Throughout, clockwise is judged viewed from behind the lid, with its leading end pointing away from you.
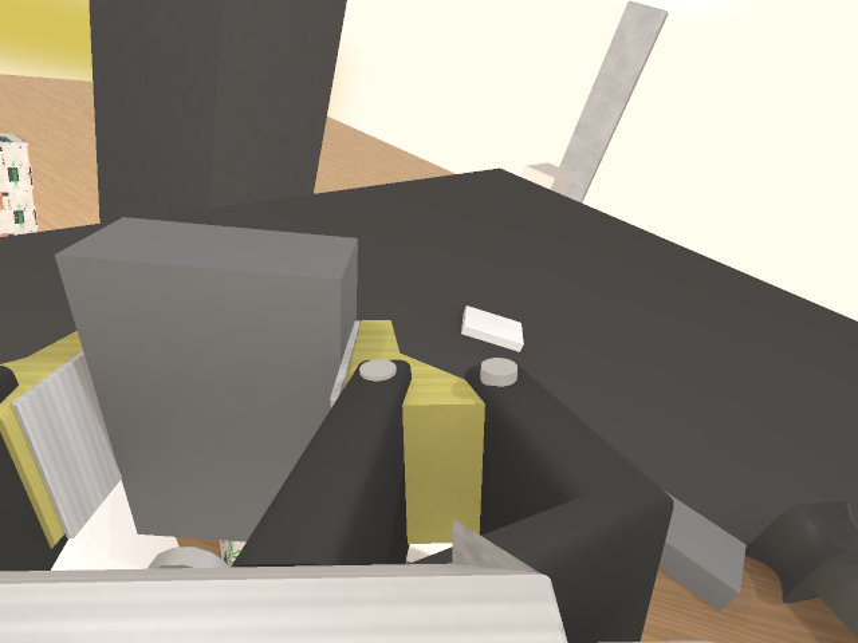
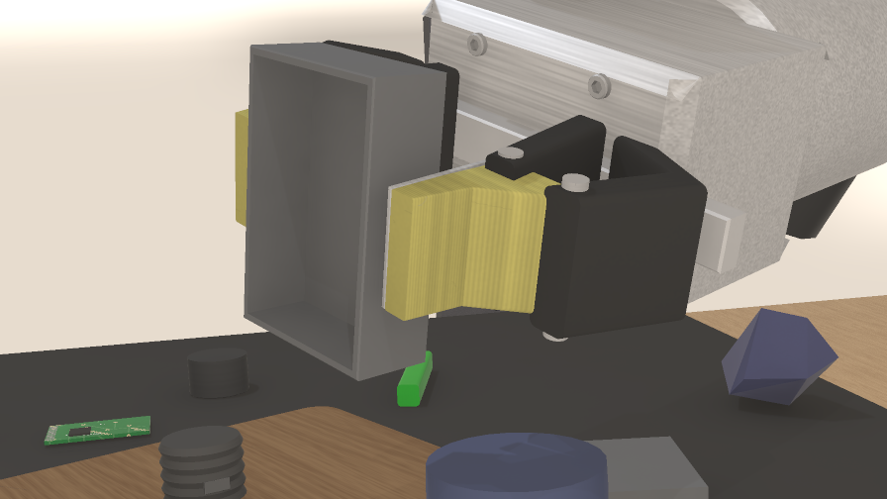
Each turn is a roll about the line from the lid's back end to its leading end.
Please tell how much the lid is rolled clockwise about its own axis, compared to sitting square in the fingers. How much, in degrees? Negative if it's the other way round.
6
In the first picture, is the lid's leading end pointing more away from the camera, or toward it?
away
